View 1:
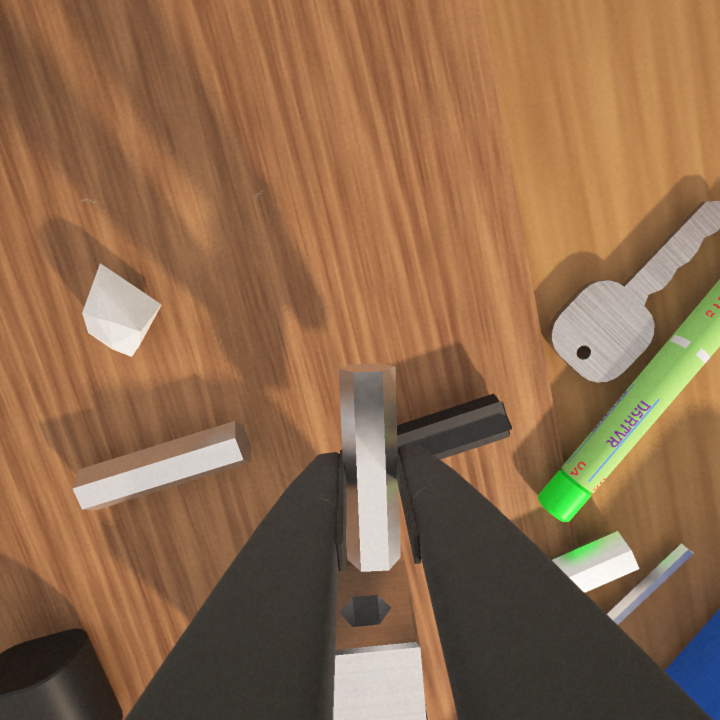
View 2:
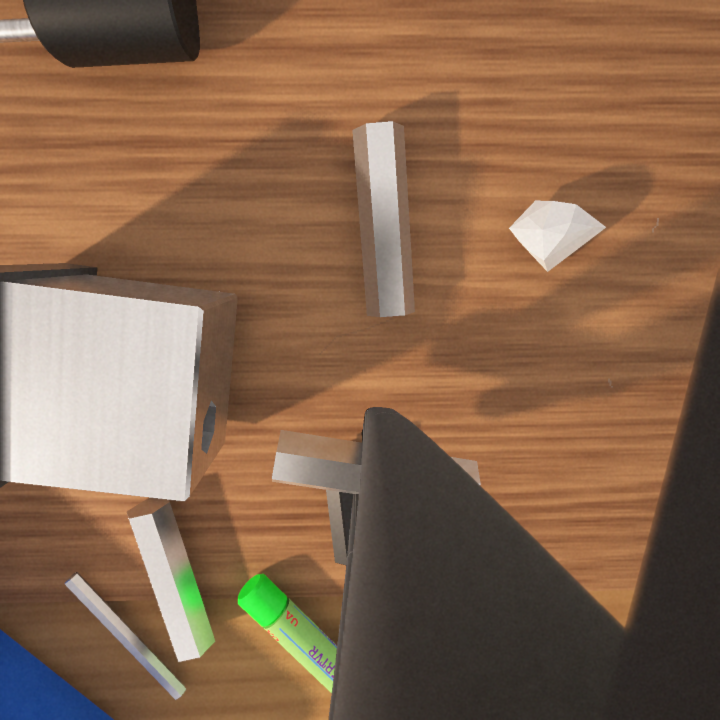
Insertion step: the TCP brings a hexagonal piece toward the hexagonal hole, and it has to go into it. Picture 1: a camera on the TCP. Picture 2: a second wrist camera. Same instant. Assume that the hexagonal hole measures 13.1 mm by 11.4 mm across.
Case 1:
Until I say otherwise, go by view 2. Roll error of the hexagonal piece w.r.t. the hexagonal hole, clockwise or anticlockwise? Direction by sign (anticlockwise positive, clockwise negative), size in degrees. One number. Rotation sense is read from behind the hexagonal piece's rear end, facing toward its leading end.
0
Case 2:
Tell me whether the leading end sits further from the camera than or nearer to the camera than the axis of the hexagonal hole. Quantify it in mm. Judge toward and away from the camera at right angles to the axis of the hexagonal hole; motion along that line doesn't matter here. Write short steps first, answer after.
View 2: leading end at (276, 455), hexagonal hole at (209, 427)
View 1: leading end at (374, 558), hexagonal hole at (365, 610)
Let g be the gap along the axis, d the offset away from view 2's camera, and s the offset downward in view 2
s ≈ 4.6 mm
In view 2 it looks 15.6 mm out along the axis: 0.98 g + 0.21 d = 15.6
In view 1 it looks 3.3 mm across the axis (right is positive): 0.4 d + 0.92 s = 3.3
Solving: g = 16.4 mm, d = -2.3 mm
Answer: 2.3 mm nearer
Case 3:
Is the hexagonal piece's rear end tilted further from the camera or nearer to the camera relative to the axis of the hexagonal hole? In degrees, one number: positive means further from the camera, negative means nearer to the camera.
4
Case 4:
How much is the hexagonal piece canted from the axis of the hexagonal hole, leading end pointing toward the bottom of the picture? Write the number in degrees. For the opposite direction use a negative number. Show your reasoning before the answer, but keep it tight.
Leading end at (276, 455)
10 mm back along its center line: (319, 462)
If it were straight, that would be at (320, 461)
The difference has a component of 1.7 px toward the bottom of the picture
At about 4.47 px/mm, that's 1.7 / 4.47 = 0.4 mm
Its rear end leans asin(0.4 / 10) = 2° that way, so its leading end points toward the top of the picture
Answer: -2
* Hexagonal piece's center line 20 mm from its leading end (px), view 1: (371, 478)
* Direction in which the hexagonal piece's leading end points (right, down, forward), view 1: [0.04, 0.99, 0.16]
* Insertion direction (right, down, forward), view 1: [0.10, 0.98, 0.20]
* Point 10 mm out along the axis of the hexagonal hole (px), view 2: (252, 432)
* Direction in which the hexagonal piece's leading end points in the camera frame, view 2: [-0.98, -0.17, -0.10]
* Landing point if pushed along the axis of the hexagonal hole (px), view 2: (203, 447)
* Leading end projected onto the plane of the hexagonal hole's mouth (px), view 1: (380, 619)
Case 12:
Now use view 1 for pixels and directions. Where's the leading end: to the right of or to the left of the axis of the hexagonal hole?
Right
